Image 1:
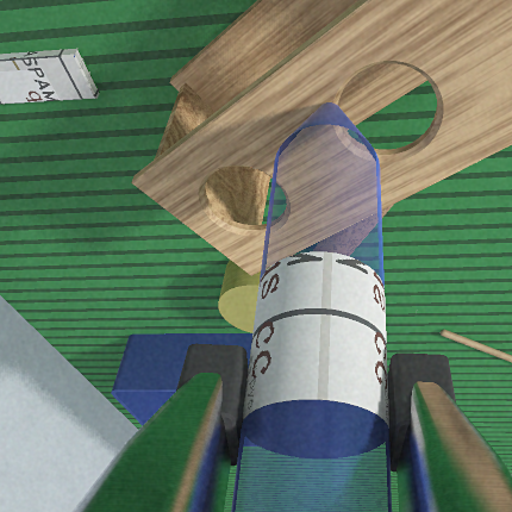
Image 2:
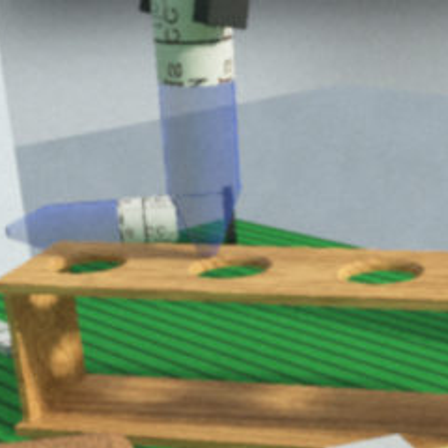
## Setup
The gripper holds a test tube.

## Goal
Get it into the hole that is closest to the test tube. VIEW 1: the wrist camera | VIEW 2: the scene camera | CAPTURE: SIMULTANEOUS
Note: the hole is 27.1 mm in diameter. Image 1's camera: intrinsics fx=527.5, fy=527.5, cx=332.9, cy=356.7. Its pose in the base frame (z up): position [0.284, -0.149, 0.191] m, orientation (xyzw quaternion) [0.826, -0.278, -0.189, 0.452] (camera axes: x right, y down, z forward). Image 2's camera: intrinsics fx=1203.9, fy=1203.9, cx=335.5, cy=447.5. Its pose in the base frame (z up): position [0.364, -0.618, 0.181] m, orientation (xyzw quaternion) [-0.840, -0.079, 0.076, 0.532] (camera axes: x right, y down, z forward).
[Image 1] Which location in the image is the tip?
[329, 113]
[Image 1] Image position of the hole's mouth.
[387, 116]
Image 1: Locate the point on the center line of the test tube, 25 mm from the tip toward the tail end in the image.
[326, 175]
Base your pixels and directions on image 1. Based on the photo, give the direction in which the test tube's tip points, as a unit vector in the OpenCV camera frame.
[0.02, -0.85, 0.52]
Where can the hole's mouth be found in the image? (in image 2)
[230, 266]
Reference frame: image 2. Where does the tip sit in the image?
[208, 254]
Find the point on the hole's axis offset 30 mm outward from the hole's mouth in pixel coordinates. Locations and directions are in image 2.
[223, 182]
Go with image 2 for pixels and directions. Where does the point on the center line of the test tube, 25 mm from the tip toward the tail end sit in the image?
[203, 186]
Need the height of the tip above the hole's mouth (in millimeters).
1.2
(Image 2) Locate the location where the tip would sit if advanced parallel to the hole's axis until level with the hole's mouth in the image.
[208, 257]
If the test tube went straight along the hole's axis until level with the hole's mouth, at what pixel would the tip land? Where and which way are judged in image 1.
[329, 111]
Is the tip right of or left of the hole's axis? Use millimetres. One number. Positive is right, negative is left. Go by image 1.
-15.6
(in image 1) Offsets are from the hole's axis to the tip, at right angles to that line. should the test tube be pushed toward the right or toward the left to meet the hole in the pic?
toward the right
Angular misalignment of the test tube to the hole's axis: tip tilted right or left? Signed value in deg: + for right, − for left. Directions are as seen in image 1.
-2.1
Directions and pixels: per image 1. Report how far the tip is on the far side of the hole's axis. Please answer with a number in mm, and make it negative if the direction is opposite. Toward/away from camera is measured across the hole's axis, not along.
-0.7
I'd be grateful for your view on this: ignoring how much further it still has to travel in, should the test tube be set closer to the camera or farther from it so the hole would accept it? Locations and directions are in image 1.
farther
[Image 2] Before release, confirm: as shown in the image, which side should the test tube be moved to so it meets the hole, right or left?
Right
